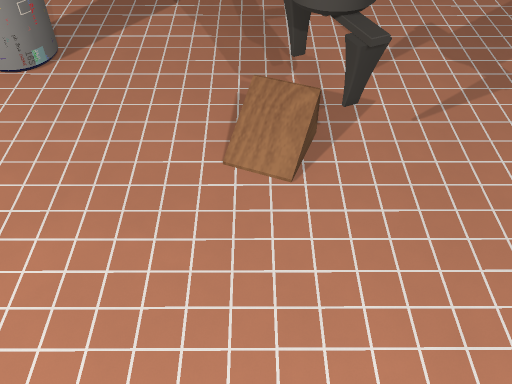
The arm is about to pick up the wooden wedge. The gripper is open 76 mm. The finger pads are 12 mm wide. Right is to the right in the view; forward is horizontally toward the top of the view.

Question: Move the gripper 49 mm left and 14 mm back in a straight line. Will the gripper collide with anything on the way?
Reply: No.
